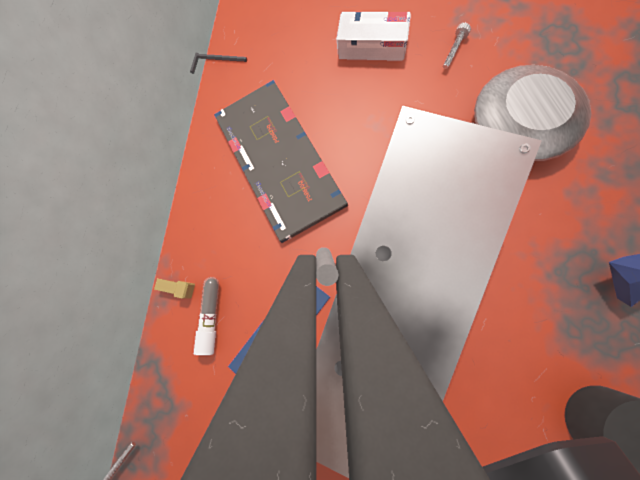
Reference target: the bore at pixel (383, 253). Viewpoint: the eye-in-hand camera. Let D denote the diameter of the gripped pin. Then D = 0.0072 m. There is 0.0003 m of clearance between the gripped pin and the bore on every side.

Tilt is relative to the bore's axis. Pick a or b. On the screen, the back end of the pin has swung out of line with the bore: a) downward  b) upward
a
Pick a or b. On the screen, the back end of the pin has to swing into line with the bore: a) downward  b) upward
b
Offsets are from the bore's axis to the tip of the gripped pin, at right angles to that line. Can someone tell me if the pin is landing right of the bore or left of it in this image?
It's landing left of it.
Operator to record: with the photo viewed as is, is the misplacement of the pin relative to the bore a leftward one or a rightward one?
Leftward
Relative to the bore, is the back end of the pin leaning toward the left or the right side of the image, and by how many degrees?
Toward the right side, 12 degrees
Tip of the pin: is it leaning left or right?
Left.
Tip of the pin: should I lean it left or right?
Right.
